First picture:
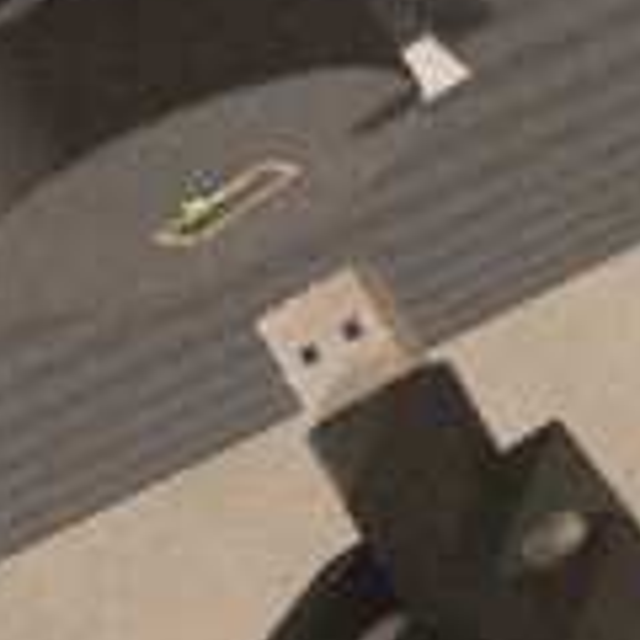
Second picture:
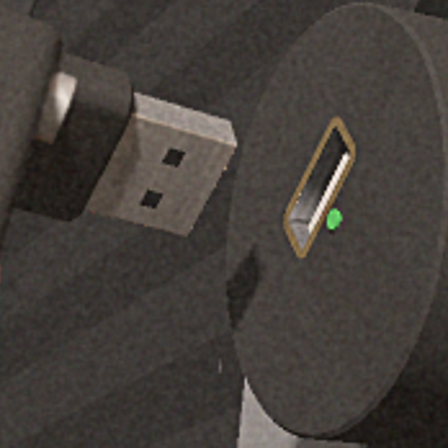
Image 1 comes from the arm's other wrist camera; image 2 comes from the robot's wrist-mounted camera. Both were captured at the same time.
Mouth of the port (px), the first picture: (228, 203)
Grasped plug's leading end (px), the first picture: (312, 289)
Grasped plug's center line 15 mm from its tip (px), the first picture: (389, 421)
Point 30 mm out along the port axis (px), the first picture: (382, 466)
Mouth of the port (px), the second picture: (319, 187)
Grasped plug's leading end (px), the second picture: (209, 179)
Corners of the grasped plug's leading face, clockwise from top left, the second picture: (231, 120), (239, 145), (188, 239), (181, 212)
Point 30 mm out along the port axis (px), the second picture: (47, 142)
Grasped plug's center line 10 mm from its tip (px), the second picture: (120, 154)
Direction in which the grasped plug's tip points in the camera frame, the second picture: [0.87, 0.32, 0.38]
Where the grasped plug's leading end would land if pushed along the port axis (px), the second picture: (305, 195)
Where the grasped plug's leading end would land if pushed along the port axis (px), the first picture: (255, 191)
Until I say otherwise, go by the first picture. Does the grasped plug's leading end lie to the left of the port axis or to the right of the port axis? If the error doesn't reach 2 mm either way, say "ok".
Right
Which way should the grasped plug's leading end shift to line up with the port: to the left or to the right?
Left
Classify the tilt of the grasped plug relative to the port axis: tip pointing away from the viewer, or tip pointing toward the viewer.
Toward
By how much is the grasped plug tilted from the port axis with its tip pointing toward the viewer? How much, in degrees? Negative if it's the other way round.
7
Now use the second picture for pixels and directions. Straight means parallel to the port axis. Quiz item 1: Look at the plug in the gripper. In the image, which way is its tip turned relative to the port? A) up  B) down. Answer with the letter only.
B
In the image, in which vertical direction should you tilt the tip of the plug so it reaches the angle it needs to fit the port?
Up
